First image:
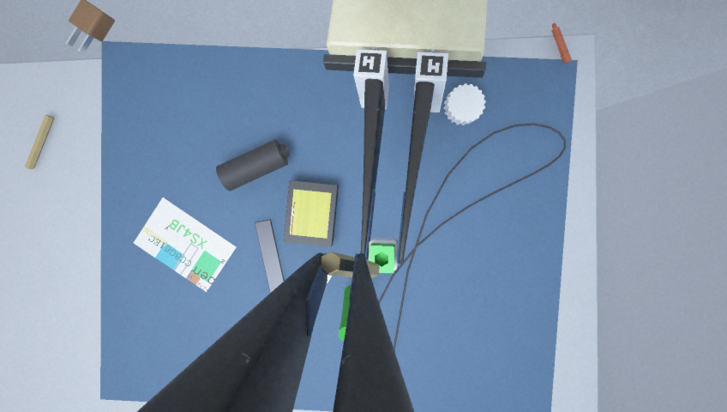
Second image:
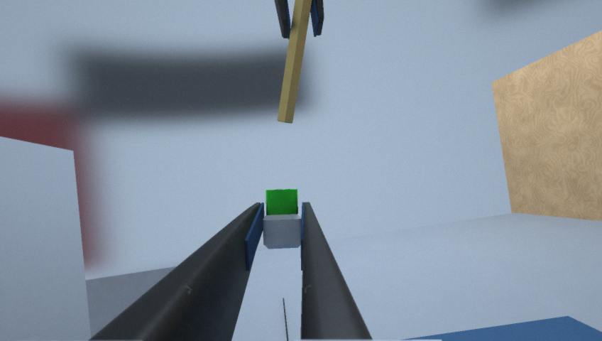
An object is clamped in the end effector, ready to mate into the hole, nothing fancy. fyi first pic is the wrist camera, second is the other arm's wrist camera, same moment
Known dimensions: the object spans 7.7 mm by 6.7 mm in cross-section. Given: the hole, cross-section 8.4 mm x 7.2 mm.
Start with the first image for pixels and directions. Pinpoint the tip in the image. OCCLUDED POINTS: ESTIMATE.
[372, 270]
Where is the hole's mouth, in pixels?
[381, 259]
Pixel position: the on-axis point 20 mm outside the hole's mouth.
[378, 267]
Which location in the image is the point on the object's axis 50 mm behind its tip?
[334, 264]
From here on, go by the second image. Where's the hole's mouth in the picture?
[281, 189]
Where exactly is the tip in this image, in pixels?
[284, 122]
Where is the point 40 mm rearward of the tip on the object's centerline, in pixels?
[299, 25]
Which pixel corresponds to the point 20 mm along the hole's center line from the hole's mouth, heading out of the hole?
[280, 143]
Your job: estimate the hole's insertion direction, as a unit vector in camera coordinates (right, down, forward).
[0.03, 1.00, -0.05]
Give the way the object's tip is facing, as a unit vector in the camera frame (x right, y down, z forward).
[-0.16, 0.97, 0.19]
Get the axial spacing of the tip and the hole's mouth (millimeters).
29 mm
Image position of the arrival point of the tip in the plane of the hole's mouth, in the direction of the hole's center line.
[286, 189]
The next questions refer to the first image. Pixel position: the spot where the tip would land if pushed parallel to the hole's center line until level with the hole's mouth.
[377, 258]
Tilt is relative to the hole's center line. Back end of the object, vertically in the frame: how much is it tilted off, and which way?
14°, up
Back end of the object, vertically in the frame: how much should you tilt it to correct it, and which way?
14°, down
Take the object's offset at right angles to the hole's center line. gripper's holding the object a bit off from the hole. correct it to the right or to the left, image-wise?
to the right
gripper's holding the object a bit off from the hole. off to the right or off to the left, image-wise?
to the left
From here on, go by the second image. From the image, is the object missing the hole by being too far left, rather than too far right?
No
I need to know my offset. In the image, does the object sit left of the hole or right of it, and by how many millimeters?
Right of it, 2 mm
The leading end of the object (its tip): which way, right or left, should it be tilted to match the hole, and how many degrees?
Right, 10°
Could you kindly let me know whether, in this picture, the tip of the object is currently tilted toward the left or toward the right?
The tip is tilted toward the left.
